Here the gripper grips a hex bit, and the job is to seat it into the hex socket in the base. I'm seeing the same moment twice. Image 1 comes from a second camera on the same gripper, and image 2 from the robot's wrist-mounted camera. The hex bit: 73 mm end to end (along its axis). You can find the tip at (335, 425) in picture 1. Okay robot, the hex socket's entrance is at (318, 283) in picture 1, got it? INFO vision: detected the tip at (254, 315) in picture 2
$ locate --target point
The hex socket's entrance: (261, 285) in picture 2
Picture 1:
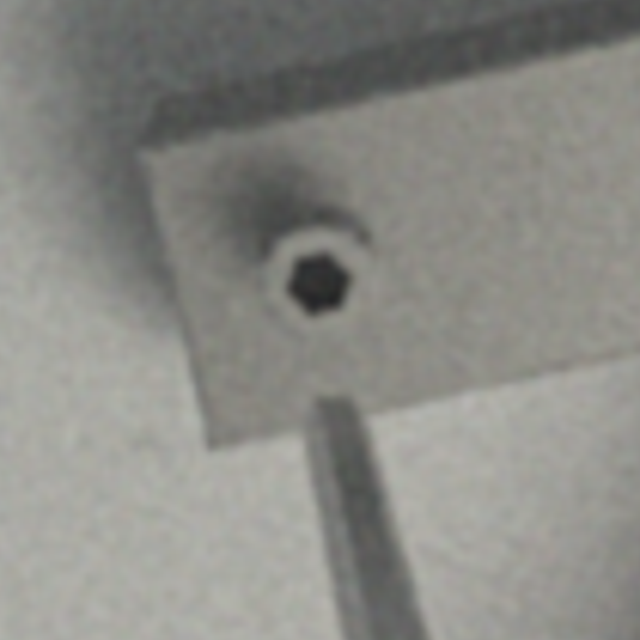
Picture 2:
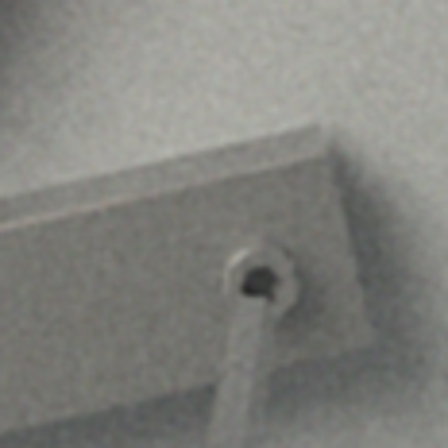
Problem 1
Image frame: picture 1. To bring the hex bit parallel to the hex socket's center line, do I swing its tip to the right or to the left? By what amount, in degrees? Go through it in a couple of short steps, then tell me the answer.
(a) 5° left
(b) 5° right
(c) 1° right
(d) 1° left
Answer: Tip at (335, 425)
30 mm back along its center line: (376, 600)
If it were straight, that would be at (325, 615)
The difference has a component of 50.1 px to the right
At about 18.23 px/mm, that's 50.1 / 18.23 = 2.7 mm
Its back end leans asin(2.7 / 30) = 5° that way, so its tip points to the left
So: b

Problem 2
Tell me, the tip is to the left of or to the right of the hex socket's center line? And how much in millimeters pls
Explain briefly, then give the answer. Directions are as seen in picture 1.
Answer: Tip at (335, 425), hex socket at (318, 283)
Gap along the axis ≈ 22.0 mm
Pushed straight in, it lands at (339, 322)
Its miss has a component of 23.6 px to the right
Scale that way ≈ 13.41 px/mm
Offset = 23.6 / 13.41 = 1.8 mm
So: 1.8 mm right

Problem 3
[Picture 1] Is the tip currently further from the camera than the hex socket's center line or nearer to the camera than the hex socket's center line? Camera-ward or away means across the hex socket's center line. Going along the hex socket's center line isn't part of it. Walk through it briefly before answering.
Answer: Picture 1: tip at (335, 425), hex socket at (318, 283)
Picture 2: tip at (254, 315), hex socket at (261, 285)
Let g be the gap along the axis, d the offset away from picture 1's camera, and s the offset to the right in picture 1
s ≈ 1.8 mm
In picture 1 it looks 8.8 mm out along the axis: 0.28 g + 0.96 d - 0.01 s = 8.8
In picture 2 it looks 2.8 mm out along the axis: 0.26 g - 0.94 d - 0.2 s = 2.8
Solving: g = 22.1 mm, d = 2.7 mm
So: Further

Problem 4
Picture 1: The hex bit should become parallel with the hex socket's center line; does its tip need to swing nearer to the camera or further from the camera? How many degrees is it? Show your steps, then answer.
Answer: Tip at (335, 425)
30 mm back along its center line: (376, 600)
If it were straight, that would be at (325, 615)
The difference has a component of 17.3 px nearer to the camera
At about 18.47 px/mm, that's 17.3 / 18.47 = 0.9 mm
Its back end leans asin(0.9 / 30) = 2° that way, so its tip points further from the camera
So: 2° nearer

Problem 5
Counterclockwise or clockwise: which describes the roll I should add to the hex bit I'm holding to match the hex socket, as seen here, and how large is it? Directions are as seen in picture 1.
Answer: Counterclockwise, 11°.

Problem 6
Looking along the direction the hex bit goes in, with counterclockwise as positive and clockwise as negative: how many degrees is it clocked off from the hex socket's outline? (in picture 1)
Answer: -11°

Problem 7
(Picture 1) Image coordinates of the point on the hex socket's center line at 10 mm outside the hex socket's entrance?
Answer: (315, 325)

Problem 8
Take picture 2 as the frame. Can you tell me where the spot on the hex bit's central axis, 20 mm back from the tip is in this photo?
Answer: (242, 384)

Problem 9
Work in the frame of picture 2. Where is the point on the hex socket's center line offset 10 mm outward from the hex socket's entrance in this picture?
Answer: (265, 310)

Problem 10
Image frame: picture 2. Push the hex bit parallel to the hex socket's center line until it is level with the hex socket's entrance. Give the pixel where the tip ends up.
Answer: (247, 260)
